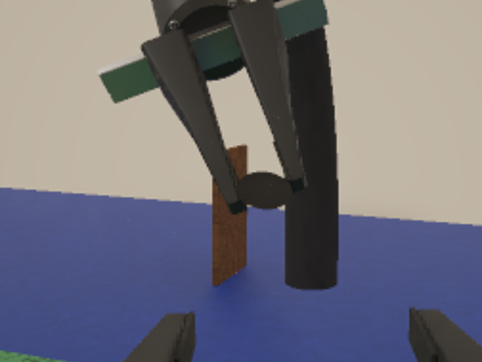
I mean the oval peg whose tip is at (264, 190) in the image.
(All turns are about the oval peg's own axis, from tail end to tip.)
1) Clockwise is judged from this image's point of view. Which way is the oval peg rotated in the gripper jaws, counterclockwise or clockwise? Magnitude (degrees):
clockwise, 27.3°
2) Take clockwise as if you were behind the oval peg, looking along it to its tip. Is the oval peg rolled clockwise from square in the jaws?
no
